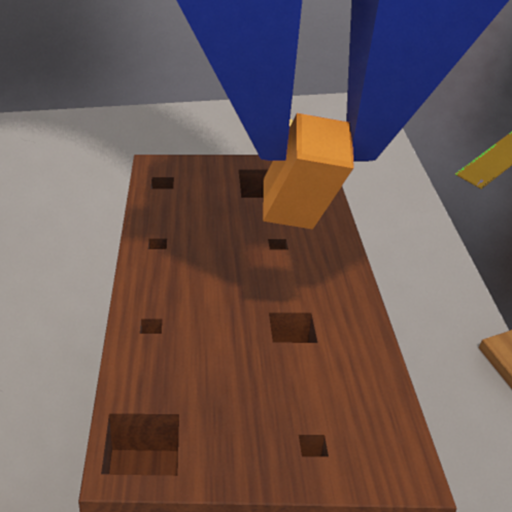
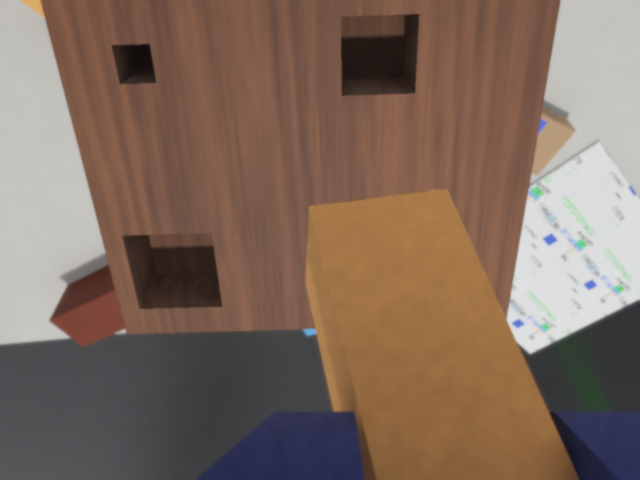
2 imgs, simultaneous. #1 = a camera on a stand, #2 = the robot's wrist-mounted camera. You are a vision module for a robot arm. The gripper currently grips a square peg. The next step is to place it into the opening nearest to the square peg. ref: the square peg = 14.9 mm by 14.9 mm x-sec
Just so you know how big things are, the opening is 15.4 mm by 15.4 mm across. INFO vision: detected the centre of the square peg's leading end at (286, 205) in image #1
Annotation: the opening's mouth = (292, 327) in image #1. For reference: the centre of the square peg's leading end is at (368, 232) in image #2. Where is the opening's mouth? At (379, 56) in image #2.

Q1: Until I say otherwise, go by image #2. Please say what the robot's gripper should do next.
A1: Swing the square peg's tail end 11° left and 26° up in the image, pivoting on its tip. Move the square peg 6.5 mm right and 10.5 mm up in the image. Then slide it straight in.
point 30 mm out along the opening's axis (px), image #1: (298, 258)
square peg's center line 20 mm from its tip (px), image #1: (308, 168)
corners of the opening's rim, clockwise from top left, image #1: (268, 312), (311, 312), (317, 343), (272, 342)
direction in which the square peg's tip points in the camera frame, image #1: [-0.15, 0.54, 0.83]
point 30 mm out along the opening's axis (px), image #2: (399, 89)
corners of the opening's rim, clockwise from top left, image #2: (340, 16), (419, 13), (415, 93), (341, 95)
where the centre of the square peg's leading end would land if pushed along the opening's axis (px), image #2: (345, 108)
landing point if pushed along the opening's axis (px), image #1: (276, 348)

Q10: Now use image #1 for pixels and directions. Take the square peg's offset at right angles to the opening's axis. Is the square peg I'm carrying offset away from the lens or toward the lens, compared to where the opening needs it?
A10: It's offset toward the lens.

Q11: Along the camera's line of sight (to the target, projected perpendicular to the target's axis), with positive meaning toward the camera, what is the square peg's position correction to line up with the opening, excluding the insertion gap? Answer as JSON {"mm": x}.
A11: {"mm": -11.3}
